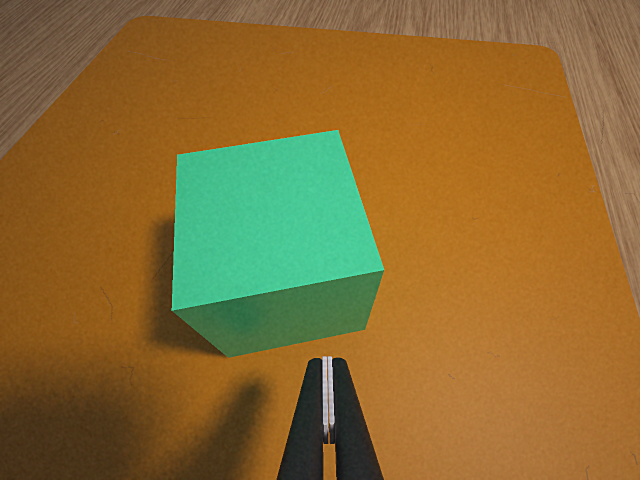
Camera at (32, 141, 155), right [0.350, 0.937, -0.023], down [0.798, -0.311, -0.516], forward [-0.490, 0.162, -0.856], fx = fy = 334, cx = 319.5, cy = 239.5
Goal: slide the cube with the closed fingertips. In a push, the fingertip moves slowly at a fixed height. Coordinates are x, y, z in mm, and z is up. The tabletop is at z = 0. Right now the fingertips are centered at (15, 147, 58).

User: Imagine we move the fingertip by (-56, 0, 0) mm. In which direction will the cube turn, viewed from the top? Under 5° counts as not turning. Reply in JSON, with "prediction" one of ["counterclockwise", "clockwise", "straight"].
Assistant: {"prediction": "straight"}

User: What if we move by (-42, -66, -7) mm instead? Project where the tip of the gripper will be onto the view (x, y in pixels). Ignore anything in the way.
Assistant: (91, 318)
